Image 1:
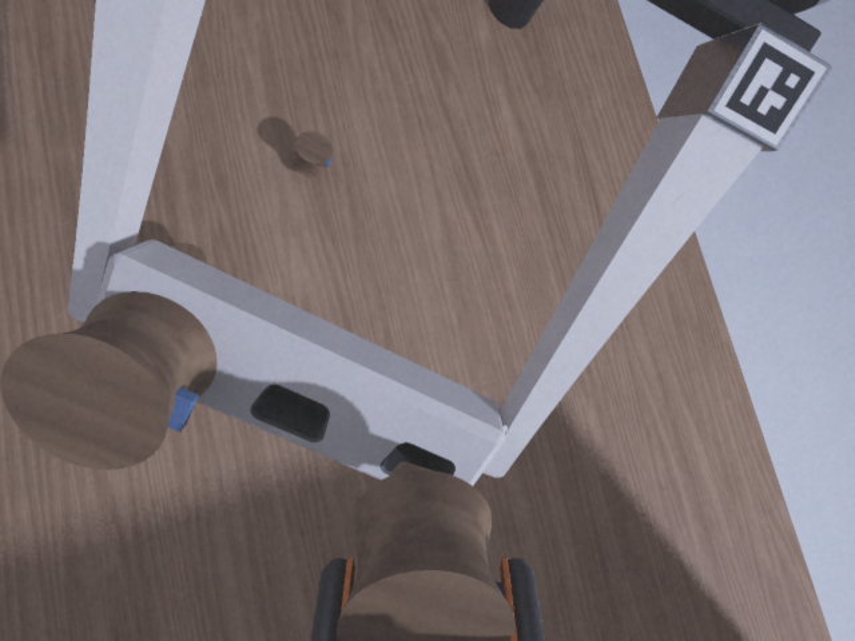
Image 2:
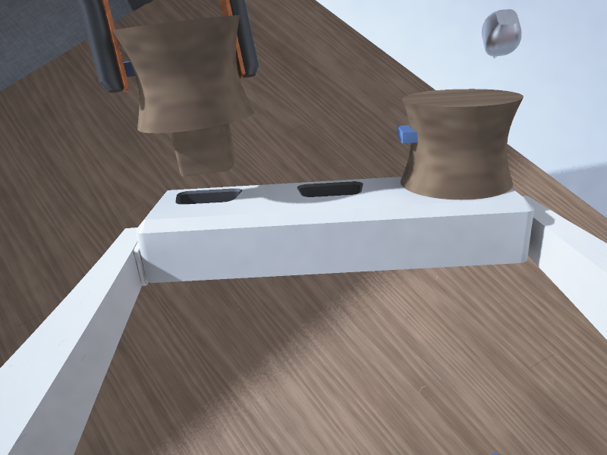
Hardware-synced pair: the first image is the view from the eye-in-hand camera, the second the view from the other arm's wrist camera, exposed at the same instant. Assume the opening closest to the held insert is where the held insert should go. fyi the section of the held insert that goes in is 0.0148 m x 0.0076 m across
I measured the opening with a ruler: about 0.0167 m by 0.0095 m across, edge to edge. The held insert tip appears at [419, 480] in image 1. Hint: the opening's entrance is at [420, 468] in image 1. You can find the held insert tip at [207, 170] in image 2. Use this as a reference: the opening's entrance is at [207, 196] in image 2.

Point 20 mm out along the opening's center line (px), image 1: [418, 532]
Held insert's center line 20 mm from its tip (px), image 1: [422, 554]
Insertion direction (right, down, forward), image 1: [0.00, -0.37, 0.93]
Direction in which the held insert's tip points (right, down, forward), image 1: [-0.05, -0.39, 0.92]
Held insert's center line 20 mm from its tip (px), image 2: [191, 90]
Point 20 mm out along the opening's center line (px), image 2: [196, 121]
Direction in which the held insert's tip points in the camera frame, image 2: [0.11, 0.91, 0.40]
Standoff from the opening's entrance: 8.0 mm
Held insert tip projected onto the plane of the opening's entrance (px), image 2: [211, 199]
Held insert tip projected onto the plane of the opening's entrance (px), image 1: [419, 457]
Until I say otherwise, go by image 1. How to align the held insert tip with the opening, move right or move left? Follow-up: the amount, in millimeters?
0.1 mm right
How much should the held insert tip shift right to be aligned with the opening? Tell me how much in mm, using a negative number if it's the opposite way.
0.1
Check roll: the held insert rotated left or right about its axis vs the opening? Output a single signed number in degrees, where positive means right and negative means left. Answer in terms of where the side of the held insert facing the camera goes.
-4.5
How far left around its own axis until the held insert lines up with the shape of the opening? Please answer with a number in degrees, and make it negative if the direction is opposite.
-4.5
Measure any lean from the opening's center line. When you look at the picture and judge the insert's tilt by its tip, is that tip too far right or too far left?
The tip is too far left.
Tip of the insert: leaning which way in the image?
Left
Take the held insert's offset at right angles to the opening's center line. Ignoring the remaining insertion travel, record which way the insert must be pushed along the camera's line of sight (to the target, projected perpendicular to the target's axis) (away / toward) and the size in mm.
Away, 3.1 mm
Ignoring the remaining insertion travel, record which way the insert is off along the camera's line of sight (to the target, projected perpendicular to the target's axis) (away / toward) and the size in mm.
Toward, 3.1 mm
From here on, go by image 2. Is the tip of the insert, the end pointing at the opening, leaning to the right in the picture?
Yes
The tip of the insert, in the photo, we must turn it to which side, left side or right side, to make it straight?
left
